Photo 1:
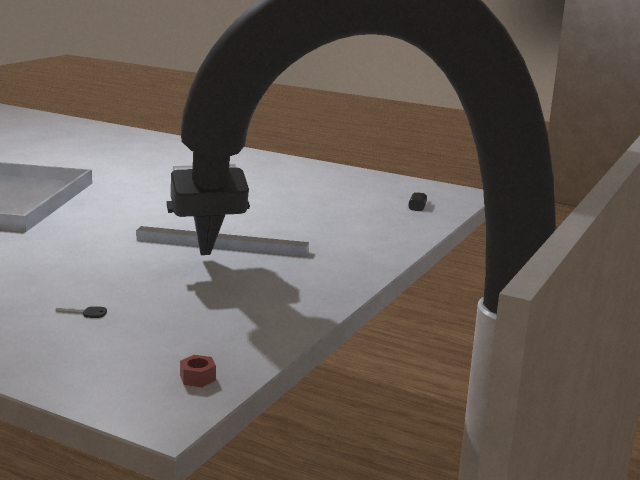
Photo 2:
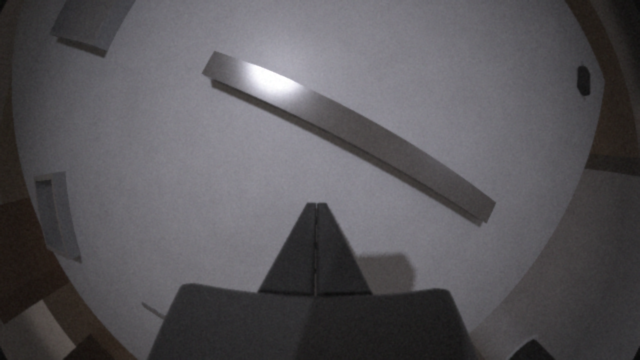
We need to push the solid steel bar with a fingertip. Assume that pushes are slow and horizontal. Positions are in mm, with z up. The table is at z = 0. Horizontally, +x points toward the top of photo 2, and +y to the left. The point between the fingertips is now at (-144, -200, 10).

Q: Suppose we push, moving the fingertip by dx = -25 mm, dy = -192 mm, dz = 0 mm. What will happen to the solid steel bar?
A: It slides along with almost no turn.

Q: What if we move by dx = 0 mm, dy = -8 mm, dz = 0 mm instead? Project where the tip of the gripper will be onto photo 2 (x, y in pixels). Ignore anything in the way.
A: (329, 207)

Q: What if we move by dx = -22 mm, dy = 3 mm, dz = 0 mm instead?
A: (312, 239)
